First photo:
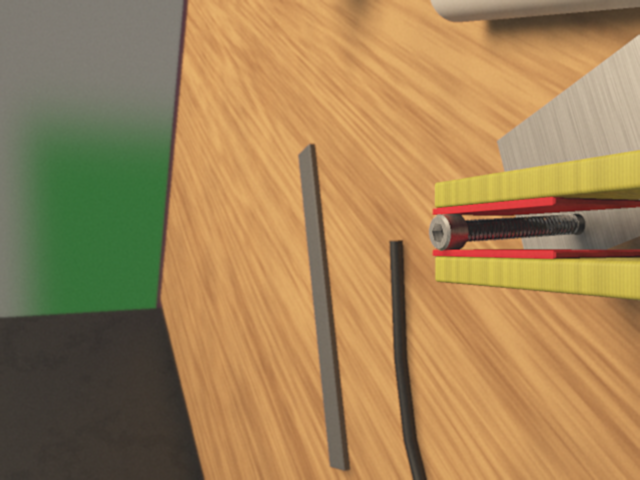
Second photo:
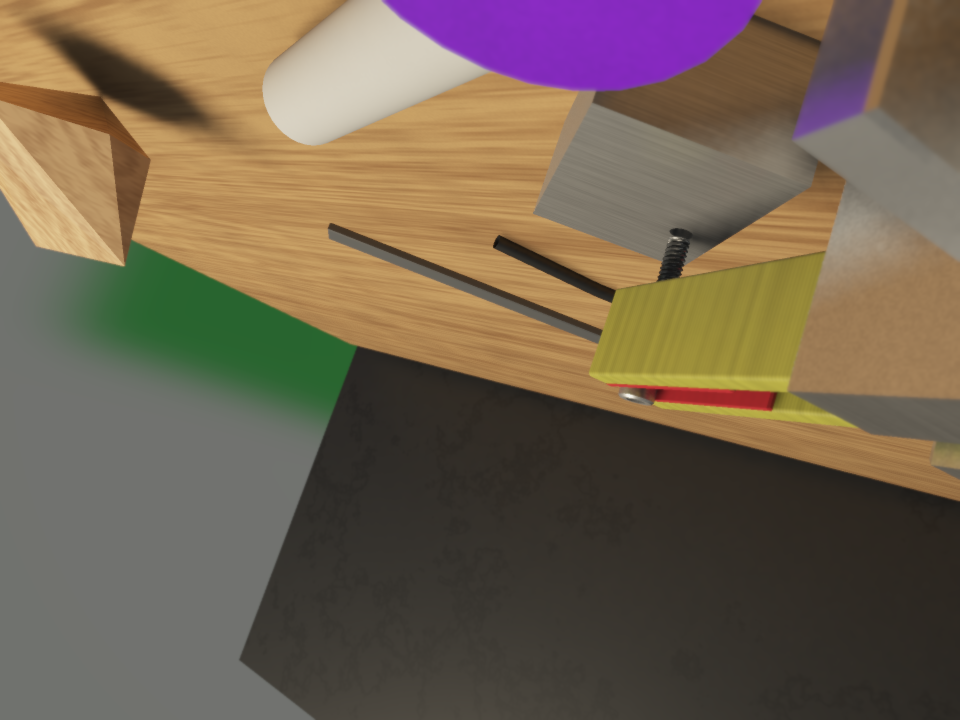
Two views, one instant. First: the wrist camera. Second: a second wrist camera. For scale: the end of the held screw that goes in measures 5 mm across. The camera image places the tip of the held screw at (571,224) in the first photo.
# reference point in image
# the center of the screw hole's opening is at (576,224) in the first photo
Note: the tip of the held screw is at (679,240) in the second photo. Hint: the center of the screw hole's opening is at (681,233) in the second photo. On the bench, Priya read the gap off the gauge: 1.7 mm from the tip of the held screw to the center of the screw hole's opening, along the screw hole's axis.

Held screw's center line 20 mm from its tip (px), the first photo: (503,228)
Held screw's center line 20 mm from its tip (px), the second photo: (656,325)
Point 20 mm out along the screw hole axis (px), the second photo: (655,317)
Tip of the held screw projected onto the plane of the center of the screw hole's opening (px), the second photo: (681,233)
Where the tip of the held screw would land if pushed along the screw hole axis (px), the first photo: (576,224)
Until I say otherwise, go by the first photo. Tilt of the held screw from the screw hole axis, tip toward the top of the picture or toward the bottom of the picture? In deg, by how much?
2° up
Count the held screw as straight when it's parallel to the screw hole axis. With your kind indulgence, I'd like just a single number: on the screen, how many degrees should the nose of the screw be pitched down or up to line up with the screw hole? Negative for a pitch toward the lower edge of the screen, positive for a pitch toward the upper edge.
-2°
